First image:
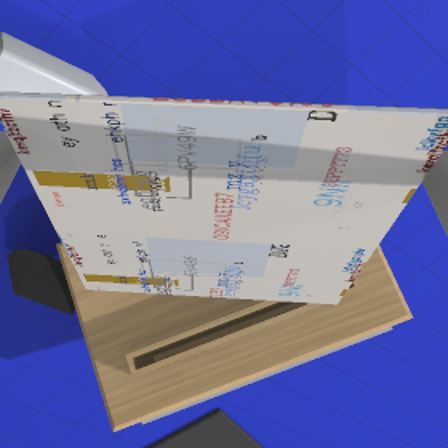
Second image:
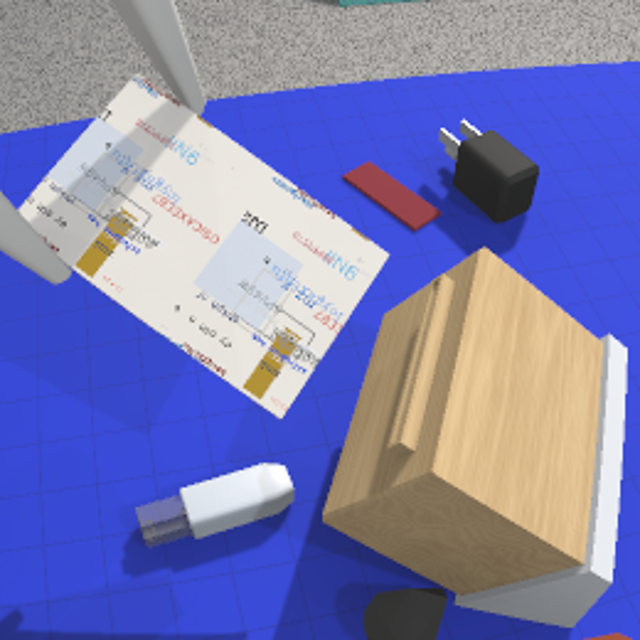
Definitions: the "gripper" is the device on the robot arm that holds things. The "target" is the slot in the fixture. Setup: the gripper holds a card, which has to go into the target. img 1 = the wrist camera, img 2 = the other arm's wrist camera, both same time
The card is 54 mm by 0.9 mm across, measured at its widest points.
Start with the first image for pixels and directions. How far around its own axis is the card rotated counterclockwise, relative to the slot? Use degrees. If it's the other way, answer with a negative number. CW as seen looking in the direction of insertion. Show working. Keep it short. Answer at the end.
Across its tip, its midline runs from (92, 288) to (330, 302)
Matched to the slot, that would run from (96, 335) to (319, 256)
So it's rolled about 23° clockwise
So: -23

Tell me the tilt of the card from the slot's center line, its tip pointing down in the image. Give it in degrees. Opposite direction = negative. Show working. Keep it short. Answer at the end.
Tip at (210, 295)
50 mm back along its center line: (214, 214)
If it were straight, that would be at (185, 274)
The difference has a component of 60.3 px up in the image
At about 6.57 px/mm, that's 60.3 / 6.57 = 9.2 mm
Its rear end leans asin(9.2 / 50) = 11° that way, so its tip points down in the image
So: 11

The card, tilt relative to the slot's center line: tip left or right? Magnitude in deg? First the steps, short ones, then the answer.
Tip at (210, 295)
50 mm back along its center line: (214, 214)
If it were straight, that would be at (185, 274)
The difference has a component of 30.0 px right
At about 6.48 px/mm, that's 30.0 / 6.48 = 4.6 mm
Its rear end leans asin(4.6 / 50) = 5° that way, so its tip points left
So: left, 5°

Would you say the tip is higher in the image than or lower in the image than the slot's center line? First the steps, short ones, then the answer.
Tip at (210, 295), slot at (242, 322)
Gap along the axis ≈ 20.9 mm
Pushed straight in, it lands at (216, 300)
Its miss has a component of 22.0 px up in the image
Scale that way ≈ 4.32 px/mm
Offset = 22.0 / 4.32 = 5.1 mm
So: higher
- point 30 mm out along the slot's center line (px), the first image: (237, 318)
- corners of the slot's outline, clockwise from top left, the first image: (131, 358), (349, 274), (354, 286), (135, 370)
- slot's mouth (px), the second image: (417, 354)
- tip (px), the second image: (337, 334)
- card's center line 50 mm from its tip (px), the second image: (181, 221)
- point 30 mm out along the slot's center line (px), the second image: (329, 292)
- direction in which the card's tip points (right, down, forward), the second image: [0.81, 0.58, 0.10]
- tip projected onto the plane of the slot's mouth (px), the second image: (398, 375)
